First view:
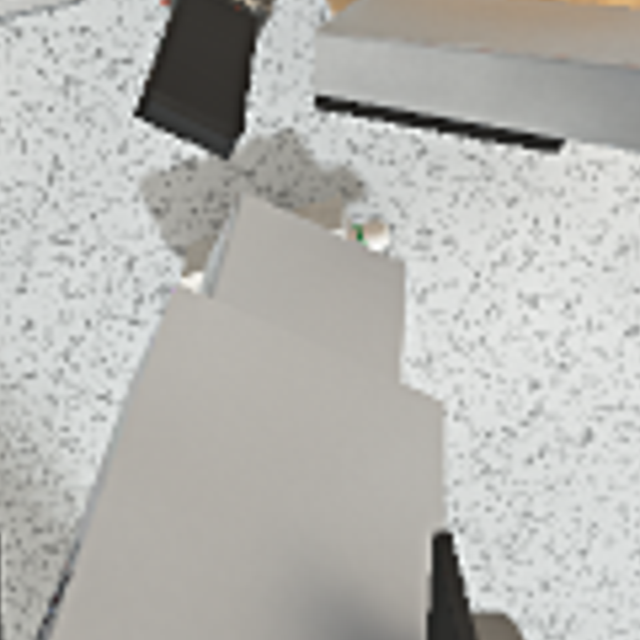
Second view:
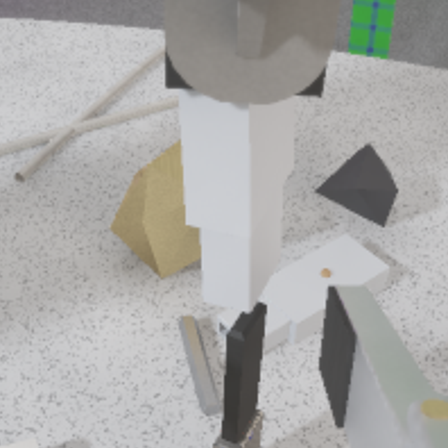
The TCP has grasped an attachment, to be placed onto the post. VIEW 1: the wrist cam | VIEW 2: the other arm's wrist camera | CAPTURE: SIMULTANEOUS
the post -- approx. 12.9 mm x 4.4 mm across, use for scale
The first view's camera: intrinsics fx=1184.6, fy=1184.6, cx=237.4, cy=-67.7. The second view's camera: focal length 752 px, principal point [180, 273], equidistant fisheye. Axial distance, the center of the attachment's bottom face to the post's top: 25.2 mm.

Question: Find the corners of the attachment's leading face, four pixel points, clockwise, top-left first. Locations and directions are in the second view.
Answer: [236, 248], [281, 258], [250, 314], [202, 302]
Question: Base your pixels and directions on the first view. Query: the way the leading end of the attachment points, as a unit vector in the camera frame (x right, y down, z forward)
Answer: [0.16, -0.31, 0.94]
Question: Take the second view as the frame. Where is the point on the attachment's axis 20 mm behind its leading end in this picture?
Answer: [243, 190]
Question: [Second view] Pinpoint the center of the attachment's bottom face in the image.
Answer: [243, 279]
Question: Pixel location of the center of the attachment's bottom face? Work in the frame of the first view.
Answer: [306, 263]
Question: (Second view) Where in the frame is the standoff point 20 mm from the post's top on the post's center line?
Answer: [252, 249]
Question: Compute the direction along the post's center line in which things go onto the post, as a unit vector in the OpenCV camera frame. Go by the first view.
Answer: [0.06, -0.27, 0.96]
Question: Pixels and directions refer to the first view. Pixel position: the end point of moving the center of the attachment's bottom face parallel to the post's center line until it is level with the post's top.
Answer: [308, 150]
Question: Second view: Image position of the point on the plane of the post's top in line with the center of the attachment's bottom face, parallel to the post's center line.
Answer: [237, 365]
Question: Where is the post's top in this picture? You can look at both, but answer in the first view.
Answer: [187, 128]
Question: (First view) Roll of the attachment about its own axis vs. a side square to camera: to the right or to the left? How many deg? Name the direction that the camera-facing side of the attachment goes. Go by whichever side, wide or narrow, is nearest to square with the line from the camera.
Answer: 14 degrees right
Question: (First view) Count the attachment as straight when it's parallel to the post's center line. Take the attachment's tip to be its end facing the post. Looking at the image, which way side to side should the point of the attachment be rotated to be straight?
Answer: Left
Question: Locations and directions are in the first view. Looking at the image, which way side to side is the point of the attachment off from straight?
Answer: Right
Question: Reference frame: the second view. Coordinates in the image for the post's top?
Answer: [247, 315]
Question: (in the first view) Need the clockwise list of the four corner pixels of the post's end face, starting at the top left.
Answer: [151, 101], [231, 140], [223, 154], [143, 116]
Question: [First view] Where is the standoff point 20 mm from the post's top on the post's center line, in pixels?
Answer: [166, 210]
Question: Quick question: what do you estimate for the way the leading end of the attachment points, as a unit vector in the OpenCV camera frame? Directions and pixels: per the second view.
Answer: [0.05, 0.79, 0.61]
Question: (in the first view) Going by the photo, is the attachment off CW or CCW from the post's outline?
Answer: It's off 4° CCW.
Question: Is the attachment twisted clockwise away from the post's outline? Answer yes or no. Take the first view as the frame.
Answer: No
